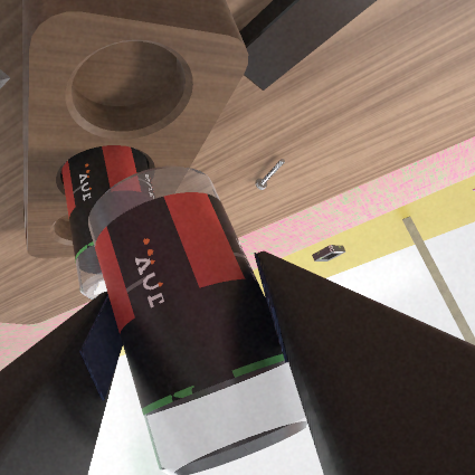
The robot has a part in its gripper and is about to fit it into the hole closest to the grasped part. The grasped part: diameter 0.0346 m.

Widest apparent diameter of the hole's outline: 116 px
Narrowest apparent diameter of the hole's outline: 87 px
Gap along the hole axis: 41.0 mm
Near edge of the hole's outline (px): [119, 48]
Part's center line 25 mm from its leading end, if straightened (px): [171, 290]
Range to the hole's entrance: 13.3 cm
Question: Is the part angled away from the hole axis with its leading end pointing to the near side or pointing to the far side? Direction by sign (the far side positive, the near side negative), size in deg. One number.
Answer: +1
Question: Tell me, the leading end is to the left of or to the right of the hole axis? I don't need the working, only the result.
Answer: Left
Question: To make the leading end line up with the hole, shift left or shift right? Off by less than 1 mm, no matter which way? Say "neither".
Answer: Right
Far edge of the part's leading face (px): [156, 227]
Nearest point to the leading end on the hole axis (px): [159, 207]
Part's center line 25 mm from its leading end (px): [181, 287]
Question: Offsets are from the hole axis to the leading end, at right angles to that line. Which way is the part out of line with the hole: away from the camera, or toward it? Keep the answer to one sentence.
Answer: It is out of line toward the camera.
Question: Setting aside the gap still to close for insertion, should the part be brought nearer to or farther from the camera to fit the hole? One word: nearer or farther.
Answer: farther
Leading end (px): [150, 203]
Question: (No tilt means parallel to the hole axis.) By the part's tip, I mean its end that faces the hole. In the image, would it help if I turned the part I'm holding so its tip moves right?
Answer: Yes
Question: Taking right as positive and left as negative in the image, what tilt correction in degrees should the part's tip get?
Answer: 6°
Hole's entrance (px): [131, 96]
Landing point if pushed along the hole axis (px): [122, 90]
